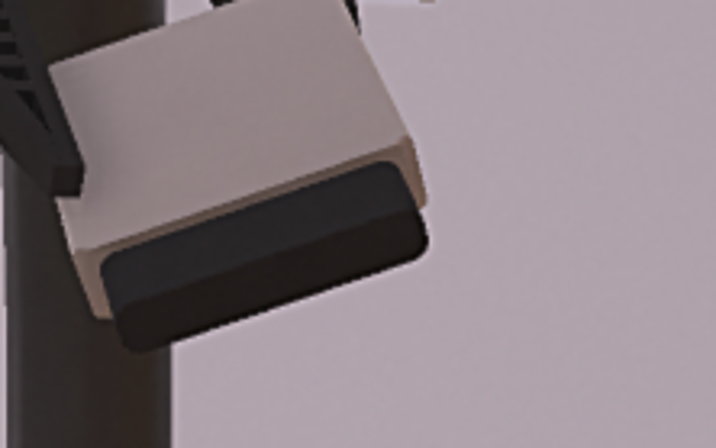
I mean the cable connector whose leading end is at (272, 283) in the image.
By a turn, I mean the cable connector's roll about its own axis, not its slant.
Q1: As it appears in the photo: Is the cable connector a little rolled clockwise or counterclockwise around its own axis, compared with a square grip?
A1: Counterclockwise
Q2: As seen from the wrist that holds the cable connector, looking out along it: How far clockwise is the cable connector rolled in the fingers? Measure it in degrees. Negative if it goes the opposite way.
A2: +26
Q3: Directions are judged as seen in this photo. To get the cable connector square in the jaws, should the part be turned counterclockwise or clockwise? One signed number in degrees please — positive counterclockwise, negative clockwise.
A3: -26
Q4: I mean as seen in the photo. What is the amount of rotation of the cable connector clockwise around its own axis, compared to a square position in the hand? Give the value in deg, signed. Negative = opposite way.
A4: -26
